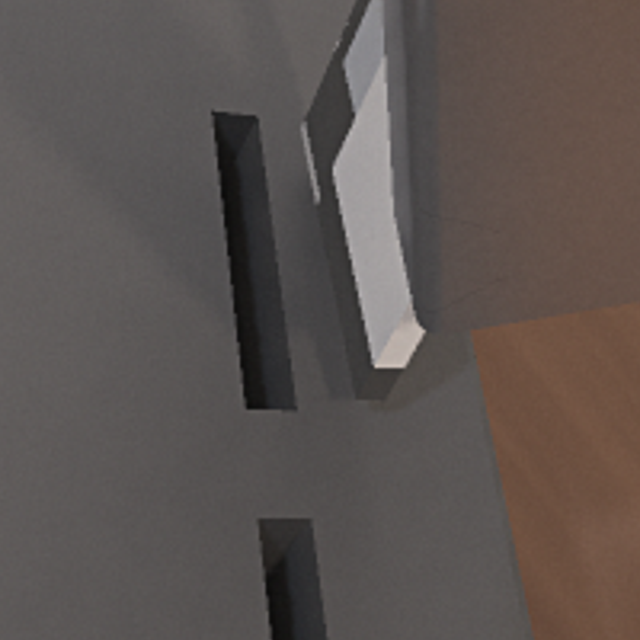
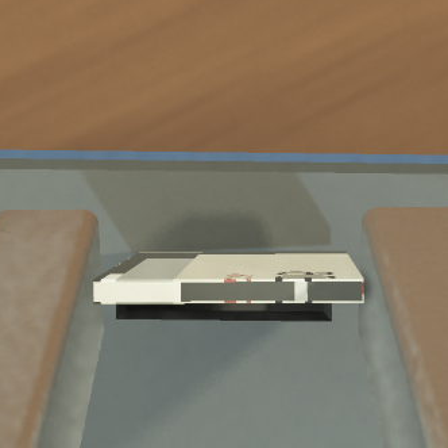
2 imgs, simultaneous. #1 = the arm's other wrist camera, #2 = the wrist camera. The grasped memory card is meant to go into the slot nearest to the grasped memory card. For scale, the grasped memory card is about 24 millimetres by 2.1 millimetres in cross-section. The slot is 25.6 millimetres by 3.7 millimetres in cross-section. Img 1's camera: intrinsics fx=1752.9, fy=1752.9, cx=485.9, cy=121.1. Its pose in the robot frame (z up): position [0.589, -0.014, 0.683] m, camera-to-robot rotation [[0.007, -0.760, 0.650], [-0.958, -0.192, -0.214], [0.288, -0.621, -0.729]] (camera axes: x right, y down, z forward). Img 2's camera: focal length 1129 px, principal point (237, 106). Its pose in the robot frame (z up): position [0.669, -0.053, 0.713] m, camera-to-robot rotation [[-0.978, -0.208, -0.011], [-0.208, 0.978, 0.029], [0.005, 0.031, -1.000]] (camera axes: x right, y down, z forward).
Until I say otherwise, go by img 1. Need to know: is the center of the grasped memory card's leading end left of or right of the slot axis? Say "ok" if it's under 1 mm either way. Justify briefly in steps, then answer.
Leading end at (339, 258), slot at (252, 252)
Gap along the axis ≈ 3.0 mm
Pushed straight in, it lands at (325, 282)
Its miss has a component of 78.4 px right
Scale that way ≈ 13.91 px/mm
Offset = 78.4 / 13.91 = 5.6 mm
Answer: right
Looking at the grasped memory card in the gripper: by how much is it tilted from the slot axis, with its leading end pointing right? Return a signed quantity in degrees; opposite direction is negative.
3
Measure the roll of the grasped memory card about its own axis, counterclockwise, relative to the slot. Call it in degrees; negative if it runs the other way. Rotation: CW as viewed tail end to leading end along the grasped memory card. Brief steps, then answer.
Across its leading end, its midline runs from (325, 258) to (353, 259)
Matched to the slot, that would run from (325, 257) to (353, 259)
So it's rolled about 1° counterclockwise
Answer: 1
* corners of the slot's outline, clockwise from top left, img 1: (211, 110), (258, 116), (297, 411), (245, 408)
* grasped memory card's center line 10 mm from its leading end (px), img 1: (384, 169)
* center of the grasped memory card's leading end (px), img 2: (242, 260)
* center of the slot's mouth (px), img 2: (224, 304)
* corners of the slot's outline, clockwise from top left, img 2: (116, 287), (332, 290), (332, 321), (115, 319)
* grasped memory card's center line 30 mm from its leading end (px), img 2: (228, 289)
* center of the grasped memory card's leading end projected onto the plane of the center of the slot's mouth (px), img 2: (242, 259)
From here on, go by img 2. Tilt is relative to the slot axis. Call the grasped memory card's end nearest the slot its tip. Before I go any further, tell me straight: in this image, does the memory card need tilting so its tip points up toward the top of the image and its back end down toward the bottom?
No
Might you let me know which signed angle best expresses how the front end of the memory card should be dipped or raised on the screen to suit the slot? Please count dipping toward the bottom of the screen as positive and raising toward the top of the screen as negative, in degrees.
+2°
